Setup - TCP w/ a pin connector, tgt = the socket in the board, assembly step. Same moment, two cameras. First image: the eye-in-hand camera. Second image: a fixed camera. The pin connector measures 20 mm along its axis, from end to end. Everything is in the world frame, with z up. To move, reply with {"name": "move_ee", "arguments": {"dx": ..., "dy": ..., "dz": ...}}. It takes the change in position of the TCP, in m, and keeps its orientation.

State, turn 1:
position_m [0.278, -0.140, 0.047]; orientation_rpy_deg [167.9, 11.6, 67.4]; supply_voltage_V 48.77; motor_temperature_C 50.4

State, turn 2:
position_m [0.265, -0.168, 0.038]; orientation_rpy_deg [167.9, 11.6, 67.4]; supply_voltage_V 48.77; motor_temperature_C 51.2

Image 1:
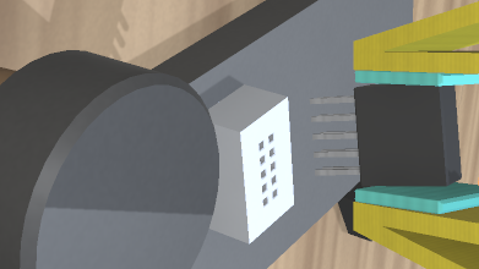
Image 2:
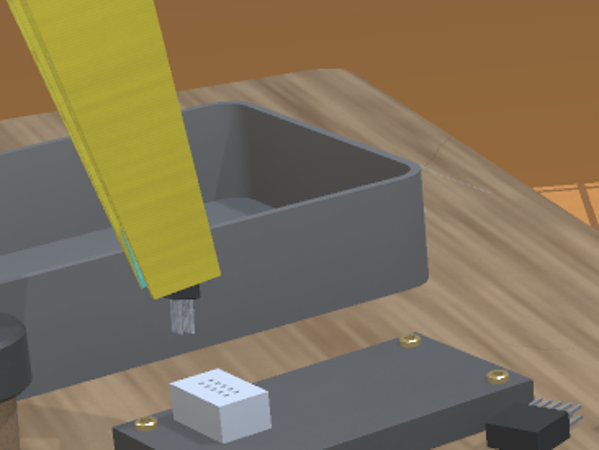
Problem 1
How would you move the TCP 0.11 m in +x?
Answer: {"name": "move_ee", "arguments": {"dx": 0.110, "dy": 0.000, "dz": 0.000}}
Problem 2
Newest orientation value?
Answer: [167.9, 11.6, 67.4]
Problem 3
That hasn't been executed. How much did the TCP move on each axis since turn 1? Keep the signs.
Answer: [-0.013, -0.028, -0.009]
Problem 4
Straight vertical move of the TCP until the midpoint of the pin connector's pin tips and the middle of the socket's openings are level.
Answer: {"name": "move_ee", "arguments": {"dx": 0.000, "dy": 0.000, "dz": -0.010}}
